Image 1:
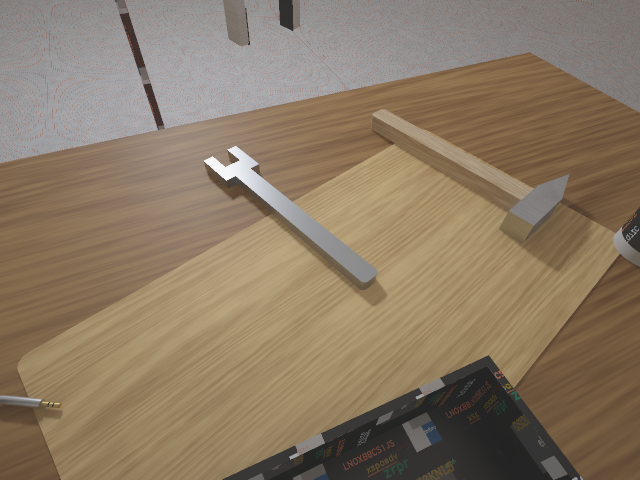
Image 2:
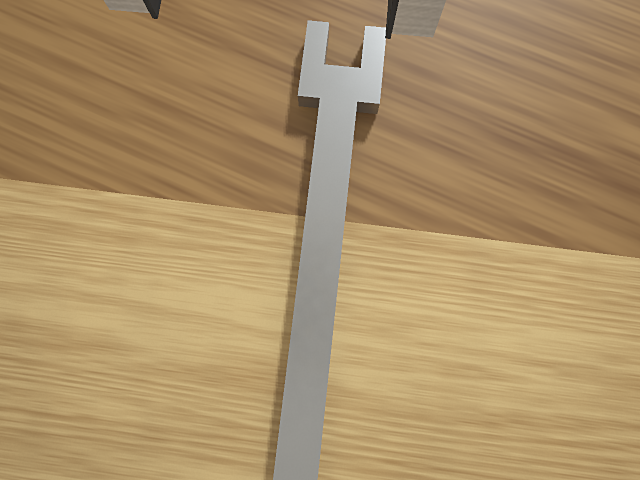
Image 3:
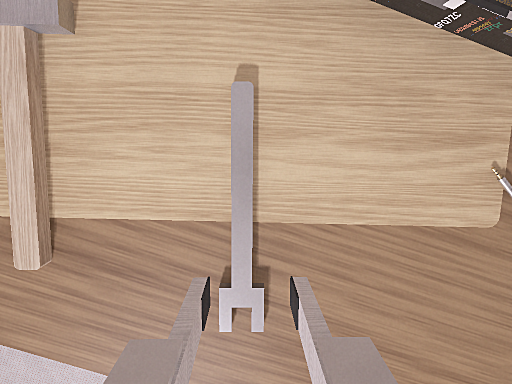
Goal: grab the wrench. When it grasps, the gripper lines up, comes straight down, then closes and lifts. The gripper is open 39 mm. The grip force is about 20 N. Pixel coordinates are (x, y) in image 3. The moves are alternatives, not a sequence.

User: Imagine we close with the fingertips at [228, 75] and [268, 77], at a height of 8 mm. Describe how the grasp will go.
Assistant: A finger catches its edge, and pushes it aside.

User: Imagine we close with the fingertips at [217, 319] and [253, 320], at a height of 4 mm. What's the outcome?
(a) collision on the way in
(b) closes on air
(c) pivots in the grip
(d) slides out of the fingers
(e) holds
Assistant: a

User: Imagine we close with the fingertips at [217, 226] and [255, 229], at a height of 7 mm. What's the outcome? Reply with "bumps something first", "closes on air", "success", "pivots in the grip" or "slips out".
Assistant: success

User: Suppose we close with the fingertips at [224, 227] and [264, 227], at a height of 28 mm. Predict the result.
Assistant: The fingers miss it, and close on air.

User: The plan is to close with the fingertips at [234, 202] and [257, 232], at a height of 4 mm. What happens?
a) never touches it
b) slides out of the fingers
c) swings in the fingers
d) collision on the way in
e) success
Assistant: d

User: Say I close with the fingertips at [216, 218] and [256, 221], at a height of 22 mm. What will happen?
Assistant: The fingers miss it, and close on air.
